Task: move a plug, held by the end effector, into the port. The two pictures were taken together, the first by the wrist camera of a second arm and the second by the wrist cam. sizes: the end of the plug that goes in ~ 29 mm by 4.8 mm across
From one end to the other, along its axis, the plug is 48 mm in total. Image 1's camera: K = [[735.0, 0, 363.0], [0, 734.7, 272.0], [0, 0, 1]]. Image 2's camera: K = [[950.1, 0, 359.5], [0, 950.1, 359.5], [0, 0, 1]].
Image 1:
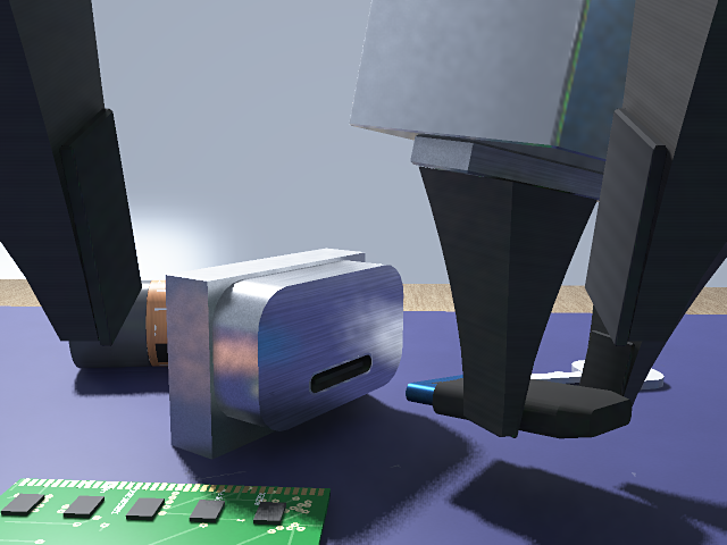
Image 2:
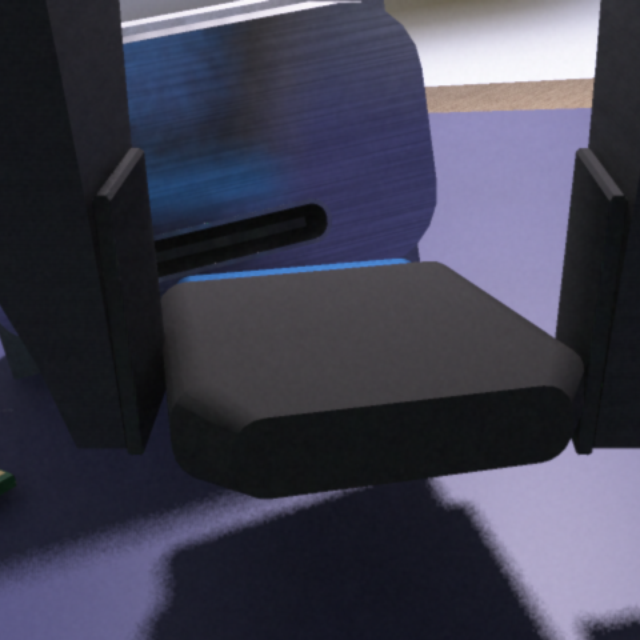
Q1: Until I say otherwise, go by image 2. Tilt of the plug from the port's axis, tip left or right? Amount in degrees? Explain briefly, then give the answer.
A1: Tip at (297, 286)
30 mm back along its center line: (352, 363)
If it were straight, that would be at (383, 377)
The difference has a component of 30.6 px left
At about 10.7 px/mm, that's 30.6 / 10.7 = 2.9 mm
Its rear end leans asin(2.9 / 30) = 6° that way, so its tip points right
So: 6° right
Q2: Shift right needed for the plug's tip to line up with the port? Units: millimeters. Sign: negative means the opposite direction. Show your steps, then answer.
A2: Tip at (297, 286), port at (231, 240)
Gap along the axis ≈ 30.5 mm
Pushed straight in, it lands at (244, 230)
Its miss has a component of 13.2 px right
Scale that way ≈ 6.77 px/mm
Offset = 13.2 / 6.77 = 1.9 mm
So: -1.9
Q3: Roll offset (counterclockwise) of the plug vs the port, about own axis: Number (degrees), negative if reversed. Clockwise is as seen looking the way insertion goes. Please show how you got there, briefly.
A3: Across its tip, its midline runs from (174, 297) to (415, 276)
Matched to the port, that would run from (177, 314) to (413, 259)
So it's rolled about 8° clockwise
So: -8
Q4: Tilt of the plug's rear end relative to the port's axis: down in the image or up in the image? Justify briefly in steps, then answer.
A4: Tip at (297, 286)
30 mm back along its center line: (352, 363)
If it were straight, that would be at (383, 377)
The difference has a component of 17.0 px up in the image
At about 10.44 px/mm, that's 17.0 / 10.44 = 1.6 mm
Its rear end leans asin(1.6 / 30) = 3° that way, so its tip points down in the image
So: up
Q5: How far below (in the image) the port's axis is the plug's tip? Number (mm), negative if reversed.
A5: -1.5
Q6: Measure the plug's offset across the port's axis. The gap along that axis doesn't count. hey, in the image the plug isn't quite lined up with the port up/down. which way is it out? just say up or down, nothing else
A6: up
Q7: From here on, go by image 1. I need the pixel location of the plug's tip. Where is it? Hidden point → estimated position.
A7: (437, 387)
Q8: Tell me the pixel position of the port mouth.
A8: (342, 372)
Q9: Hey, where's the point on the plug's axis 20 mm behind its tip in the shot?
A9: (502, 398)
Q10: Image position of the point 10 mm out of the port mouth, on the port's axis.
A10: (370, 379)
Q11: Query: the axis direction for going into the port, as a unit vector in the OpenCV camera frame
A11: [-0.82, -0.10, 0.57]
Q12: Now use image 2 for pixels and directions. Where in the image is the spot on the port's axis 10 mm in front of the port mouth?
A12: (245, 257)
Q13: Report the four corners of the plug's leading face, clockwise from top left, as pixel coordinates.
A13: (172, 277), (414, 256), (415, 295), (176, 317)
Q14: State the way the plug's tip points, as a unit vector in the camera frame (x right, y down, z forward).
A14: [-0.22, -0.30, 0.93]
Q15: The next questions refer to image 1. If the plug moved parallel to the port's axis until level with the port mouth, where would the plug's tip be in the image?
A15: (346, 367)
